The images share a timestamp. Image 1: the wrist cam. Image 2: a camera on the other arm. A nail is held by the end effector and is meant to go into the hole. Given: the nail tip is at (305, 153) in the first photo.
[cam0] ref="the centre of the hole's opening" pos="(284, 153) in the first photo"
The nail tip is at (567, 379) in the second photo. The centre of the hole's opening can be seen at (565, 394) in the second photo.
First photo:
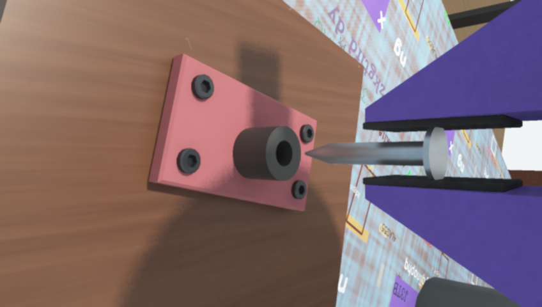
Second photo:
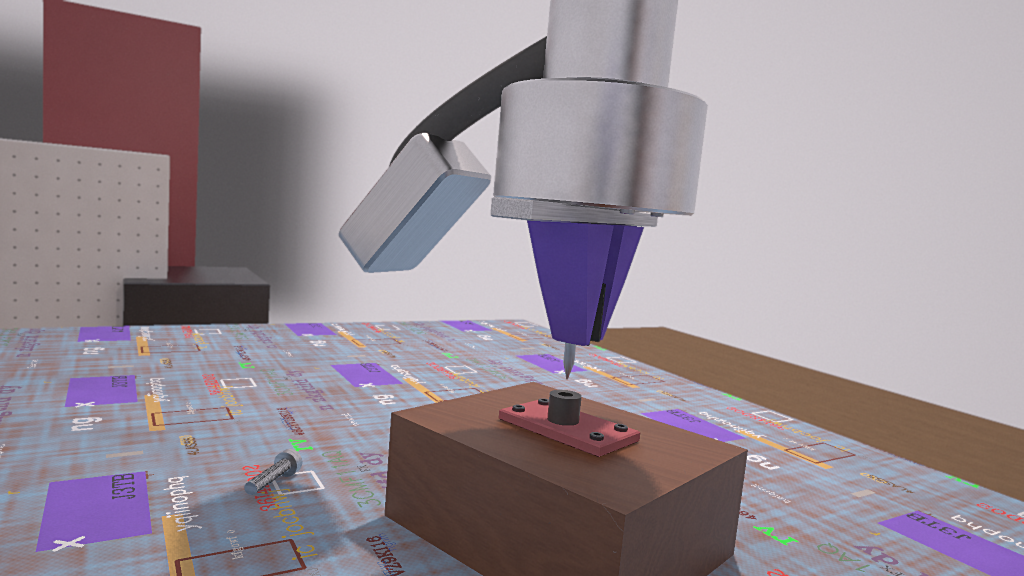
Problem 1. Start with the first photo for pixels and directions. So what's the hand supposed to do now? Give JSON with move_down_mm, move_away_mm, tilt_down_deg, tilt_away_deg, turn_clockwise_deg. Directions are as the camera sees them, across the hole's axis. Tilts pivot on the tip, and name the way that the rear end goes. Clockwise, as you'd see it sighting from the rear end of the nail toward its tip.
{"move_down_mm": 0.0, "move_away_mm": 0.1, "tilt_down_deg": 0, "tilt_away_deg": 0, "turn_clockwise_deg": 0}
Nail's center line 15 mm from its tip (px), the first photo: (368, 153)
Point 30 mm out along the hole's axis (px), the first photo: (415, 153)
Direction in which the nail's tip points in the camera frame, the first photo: [-0.75, 0.00, 0.66]
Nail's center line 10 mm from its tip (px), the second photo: (569, 354)
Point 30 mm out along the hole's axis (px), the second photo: (573, 318)
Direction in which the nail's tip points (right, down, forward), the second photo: [-0.09, 0.99, 0.12]
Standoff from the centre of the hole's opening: 6.0 mm
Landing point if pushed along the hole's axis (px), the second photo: (565, 394)
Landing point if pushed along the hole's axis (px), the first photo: (284, 153)
